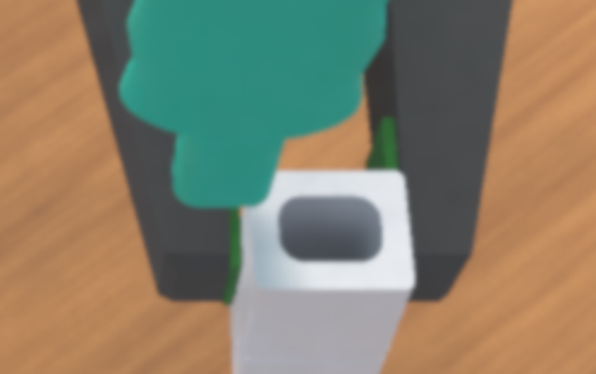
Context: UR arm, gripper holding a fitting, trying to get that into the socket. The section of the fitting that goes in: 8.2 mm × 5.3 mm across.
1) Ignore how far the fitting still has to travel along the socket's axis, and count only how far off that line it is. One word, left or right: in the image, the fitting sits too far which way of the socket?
left

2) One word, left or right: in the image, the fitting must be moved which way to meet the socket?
right

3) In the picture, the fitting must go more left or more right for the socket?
More right

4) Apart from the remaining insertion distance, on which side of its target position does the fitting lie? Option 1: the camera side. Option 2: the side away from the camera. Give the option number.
2

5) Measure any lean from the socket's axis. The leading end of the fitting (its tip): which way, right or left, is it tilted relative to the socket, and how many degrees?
Left, 1.7°
